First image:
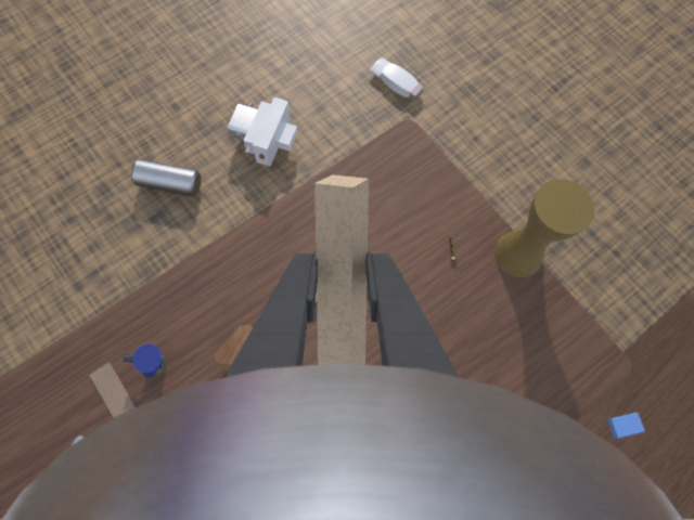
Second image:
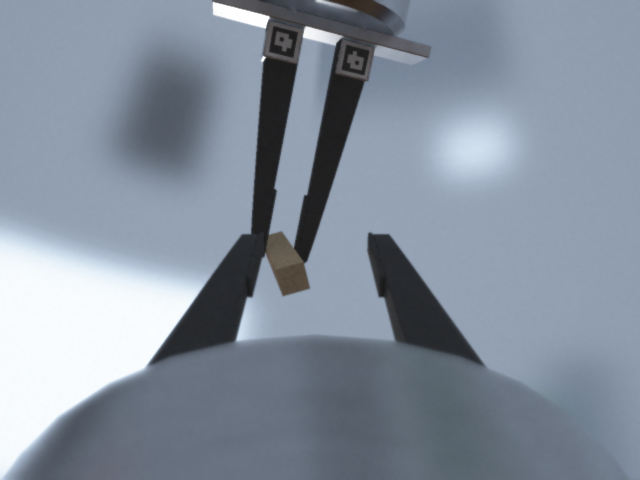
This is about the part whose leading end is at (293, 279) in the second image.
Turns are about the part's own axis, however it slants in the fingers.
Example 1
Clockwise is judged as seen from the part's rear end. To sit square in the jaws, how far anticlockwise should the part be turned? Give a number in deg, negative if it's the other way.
25
